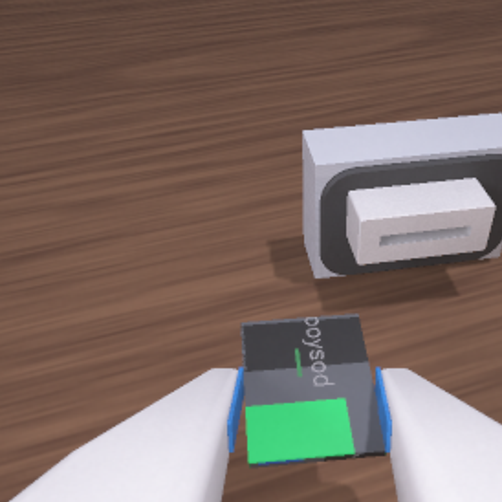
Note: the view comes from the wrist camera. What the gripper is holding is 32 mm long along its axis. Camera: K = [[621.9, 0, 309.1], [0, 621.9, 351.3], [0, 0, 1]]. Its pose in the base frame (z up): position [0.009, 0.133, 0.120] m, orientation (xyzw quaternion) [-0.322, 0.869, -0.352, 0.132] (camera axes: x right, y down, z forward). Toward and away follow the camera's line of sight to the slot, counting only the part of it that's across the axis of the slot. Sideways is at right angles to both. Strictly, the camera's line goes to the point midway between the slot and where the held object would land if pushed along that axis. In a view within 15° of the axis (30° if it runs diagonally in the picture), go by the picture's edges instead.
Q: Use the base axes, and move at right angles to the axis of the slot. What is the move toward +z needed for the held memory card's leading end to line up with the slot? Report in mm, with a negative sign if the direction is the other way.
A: -10
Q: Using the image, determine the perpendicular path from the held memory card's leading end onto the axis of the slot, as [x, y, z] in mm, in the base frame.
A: [-25.2, -31.3, -10.4]
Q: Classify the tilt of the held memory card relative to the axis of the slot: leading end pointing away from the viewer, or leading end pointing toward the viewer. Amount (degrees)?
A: Toward, 4°
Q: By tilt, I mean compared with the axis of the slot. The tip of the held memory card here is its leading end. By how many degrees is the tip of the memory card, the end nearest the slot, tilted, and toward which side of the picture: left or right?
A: 6° to the right
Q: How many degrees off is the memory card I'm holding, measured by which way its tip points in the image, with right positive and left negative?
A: 6°
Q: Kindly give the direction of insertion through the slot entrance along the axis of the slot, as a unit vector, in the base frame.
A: [0.78, -0.63, 0.00]
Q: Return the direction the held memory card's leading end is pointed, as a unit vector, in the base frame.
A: [0.73, -0.68, 0.10]
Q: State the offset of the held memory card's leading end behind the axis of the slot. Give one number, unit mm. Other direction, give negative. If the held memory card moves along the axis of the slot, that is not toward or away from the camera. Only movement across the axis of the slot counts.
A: -24
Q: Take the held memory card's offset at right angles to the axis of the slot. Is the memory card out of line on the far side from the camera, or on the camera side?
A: On the camera side, 24 mm.
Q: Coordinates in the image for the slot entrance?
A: (425, 236)
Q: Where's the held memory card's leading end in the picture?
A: (299, 320)
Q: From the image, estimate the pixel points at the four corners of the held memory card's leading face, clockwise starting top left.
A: (240, 321), (358, 312), (357, 319), (241, 328)
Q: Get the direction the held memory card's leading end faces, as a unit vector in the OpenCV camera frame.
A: [-0.11, -0.78, 0.62]
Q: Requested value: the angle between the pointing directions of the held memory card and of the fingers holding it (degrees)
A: 26°
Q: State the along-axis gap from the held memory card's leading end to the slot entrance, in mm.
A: 37 mm
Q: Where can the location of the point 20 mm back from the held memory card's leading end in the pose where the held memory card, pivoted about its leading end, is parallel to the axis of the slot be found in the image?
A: (318, 394)
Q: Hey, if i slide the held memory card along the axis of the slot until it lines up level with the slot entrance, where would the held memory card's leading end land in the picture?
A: (274, 218)
